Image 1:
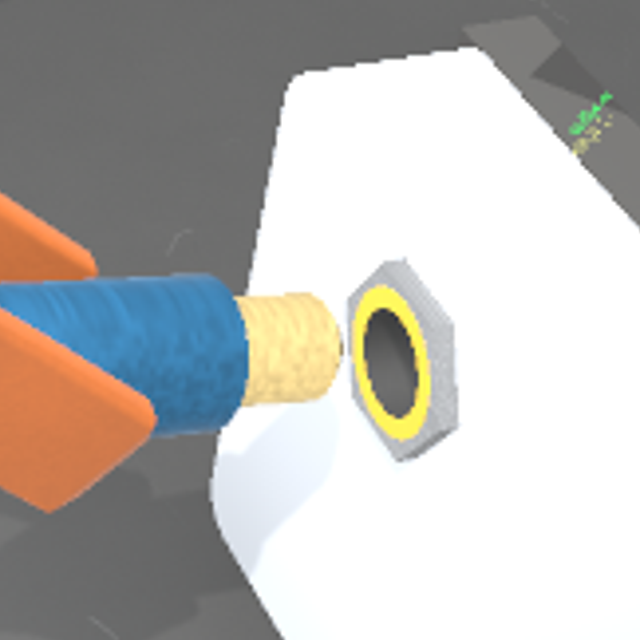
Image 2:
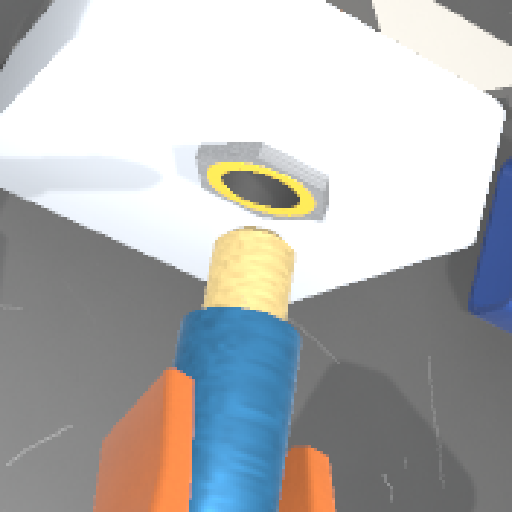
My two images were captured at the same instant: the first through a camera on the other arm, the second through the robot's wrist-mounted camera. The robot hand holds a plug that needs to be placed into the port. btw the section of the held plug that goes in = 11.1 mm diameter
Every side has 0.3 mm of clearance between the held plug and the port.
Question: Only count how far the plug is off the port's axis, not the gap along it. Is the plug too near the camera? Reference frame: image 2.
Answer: Yes
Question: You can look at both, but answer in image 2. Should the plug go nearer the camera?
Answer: No
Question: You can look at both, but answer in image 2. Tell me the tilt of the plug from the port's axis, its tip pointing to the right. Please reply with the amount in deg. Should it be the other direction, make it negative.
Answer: -8
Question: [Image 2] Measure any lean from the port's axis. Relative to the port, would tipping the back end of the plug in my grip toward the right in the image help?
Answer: No
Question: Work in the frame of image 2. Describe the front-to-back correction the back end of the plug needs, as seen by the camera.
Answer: Leaning away from the camera
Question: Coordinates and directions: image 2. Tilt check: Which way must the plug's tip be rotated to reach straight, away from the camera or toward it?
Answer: The tip must be rotated 10° toward the camera.
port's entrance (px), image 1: (390, 363)
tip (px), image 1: (319, 346)
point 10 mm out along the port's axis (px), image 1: (303, 380)
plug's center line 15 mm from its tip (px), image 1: (195, 354)
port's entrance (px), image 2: (260, 189)
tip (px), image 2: (256, 240)
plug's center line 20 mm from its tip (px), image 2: (233, 377)
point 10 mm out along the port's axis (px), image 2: (239, 252)
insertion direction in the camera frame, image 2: [0.27, -0.86, 0.44]
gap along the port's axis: 9.0 mm
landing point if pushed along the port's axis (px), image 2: (275, 182)
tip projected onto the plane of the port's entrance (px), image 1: (399, 331)
